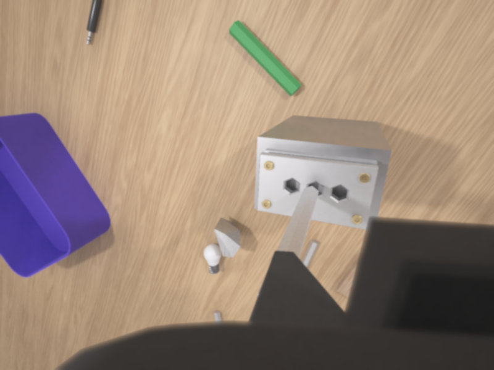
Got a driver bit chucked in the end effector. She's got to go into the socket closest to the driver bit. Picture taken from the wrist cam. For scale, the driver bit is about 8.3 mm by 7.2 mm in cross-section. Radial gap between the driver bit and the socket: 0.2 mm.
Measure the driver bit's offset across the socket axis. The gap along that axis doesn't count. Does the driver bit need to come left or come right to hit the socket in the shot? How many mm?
Right, 1.3 mm

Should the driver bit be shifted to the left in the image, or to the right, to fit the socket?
It should be shifted to the right.
